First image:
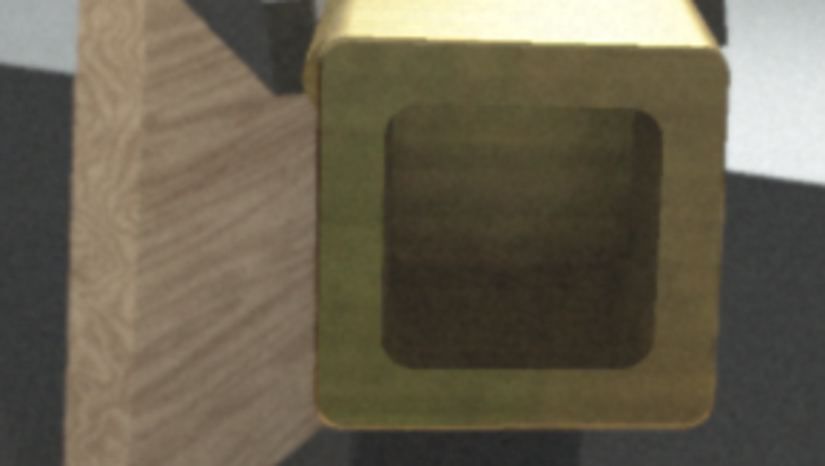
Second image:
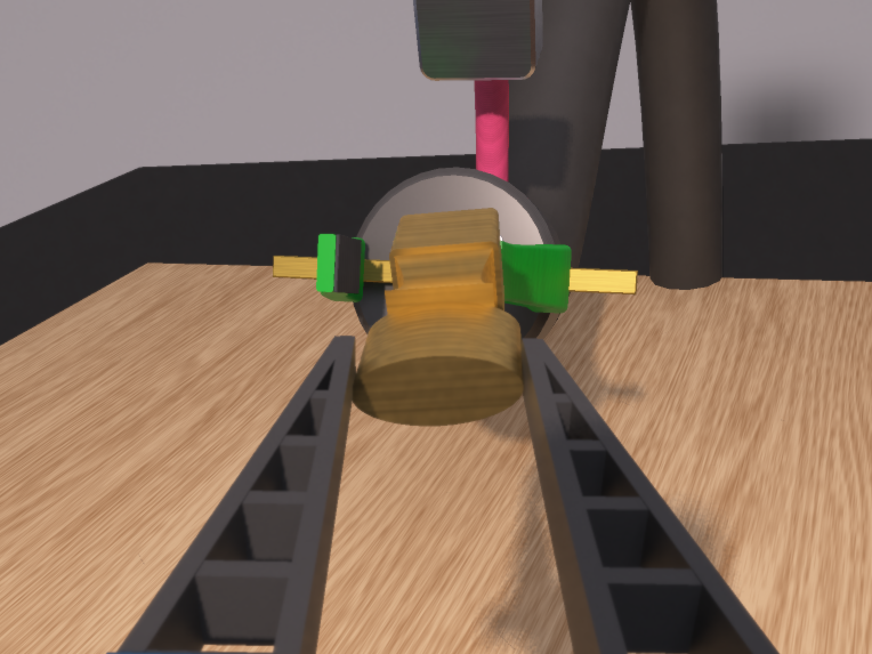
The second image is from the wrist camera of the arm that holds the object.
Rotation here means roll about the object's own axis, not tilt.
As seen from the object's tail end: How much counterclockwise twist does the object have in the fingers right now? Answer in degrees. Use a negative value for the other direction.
7
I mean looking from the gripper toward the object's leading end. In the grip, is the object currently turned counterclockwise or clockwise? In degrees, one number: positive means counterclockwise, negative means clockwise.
7
